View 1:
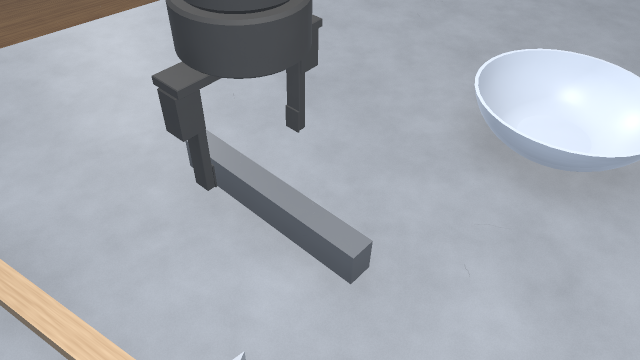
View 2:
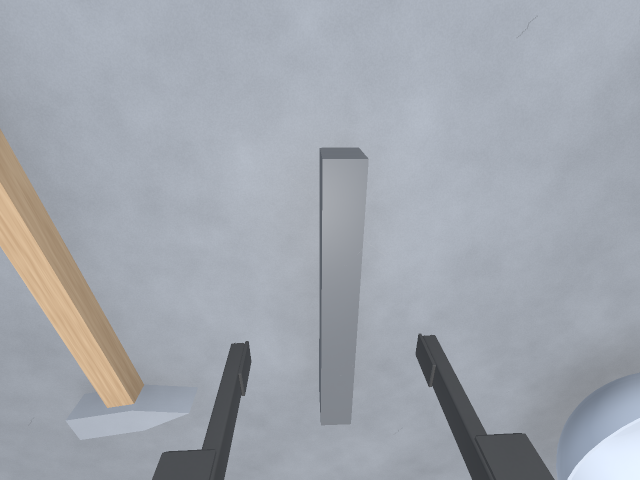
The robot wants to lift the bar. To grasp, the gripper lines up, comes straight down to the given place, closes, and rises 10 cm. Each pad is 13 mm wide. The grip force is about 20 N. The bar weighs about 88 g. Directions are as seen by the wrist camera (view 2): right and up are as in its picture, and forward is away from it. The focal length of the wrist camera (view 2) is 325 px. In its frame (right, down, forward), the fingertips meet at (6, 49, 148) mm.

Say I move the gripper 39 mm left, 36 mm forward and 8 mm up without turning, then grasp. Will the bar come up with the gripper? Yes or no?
No
